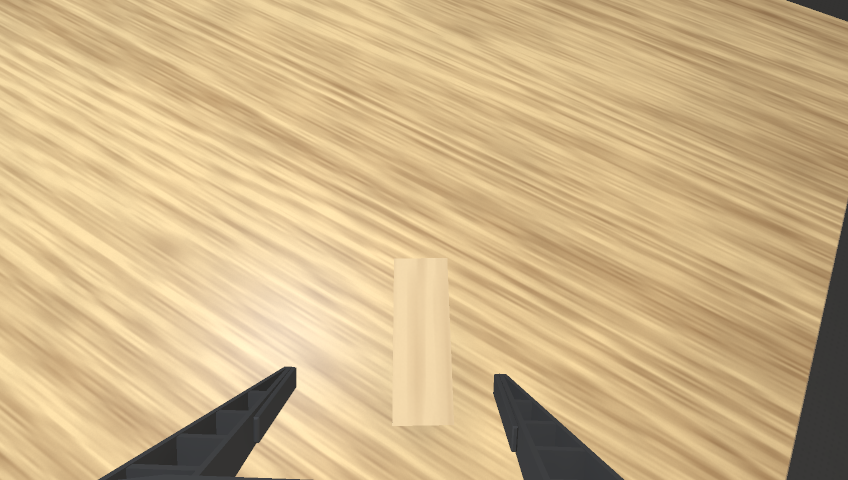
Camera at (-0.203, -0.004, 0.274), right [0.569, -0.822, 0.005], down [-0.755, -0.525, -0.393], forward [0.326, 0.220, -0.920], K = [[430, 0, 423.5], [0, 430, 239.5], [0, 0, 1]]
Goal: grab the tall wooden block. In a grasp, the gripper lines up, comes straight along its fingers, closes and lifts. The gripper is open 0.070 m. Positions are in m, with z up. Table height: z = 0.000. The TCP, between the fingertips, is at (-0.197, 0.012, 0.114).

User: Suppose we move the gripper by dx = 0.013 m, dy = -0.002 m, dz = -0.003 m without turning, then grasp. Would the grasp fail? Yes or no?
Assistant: No

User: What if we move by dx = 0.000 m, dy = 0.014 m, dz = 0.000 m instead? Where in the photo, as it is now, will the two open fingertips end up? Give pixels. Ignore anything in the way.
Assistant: (268, 354) and (461, 361)

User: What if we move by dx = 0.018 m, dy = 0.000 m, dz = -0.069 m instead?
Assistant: (356, 359) and (491, 364)

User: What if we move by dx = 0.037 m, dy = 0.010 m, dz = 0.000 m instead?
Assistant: (341, 279) and (521, 285)

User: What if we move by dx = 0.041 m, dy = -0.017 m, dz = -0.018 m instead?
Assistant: (405, 321) and (573, 326)

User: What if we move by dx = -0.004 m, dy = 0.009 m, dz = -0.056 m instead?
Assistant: (308, 384) and (455, 389)

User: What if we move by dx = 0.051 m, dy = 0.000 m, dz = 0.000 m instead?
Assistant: (382, 266) and (560, 271)

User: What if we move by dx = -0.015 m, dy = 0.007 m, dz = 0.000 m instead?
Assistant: (253, 400) and (454, 407)
